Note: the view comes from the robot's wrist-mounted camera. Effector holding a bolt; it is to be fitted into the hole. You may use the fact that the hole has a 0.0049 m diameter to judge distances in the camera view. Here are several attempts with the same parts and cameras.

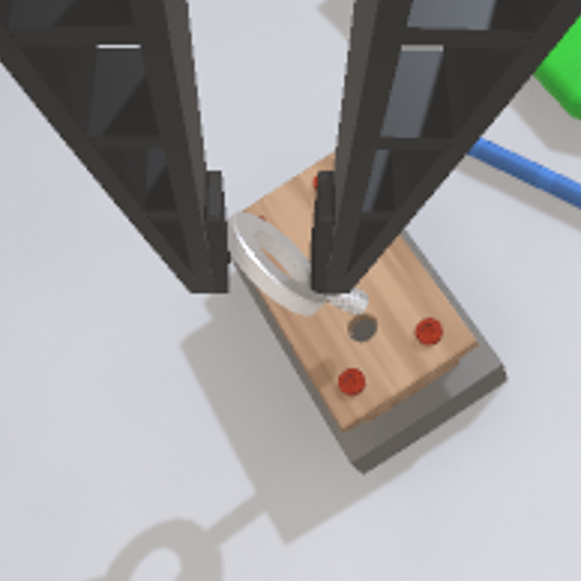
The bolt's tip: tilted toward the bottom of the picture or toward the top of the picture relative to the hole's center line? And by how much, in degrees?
2° up
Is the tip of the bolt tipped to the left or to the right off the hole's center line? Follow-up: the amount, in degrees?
21° right

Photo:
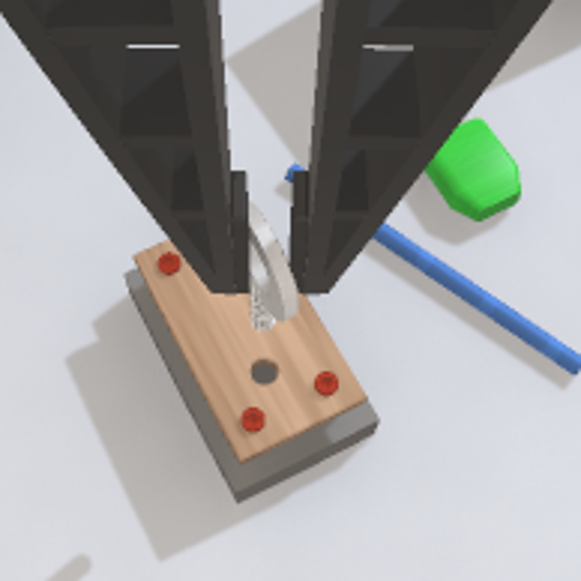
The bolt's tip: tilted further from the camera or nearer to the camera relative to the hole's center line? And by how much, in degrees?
0°
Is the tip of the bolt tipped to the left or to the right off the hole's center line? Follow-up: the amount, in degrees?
0°

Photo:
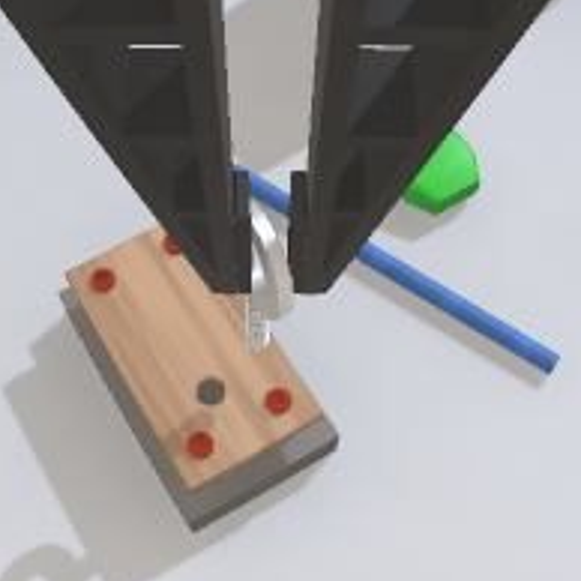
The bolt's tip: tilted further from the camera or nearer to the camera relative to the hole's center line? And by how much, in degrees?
11° nearer
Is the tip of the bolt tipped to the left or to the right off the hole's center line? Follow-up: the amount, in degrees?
2° left
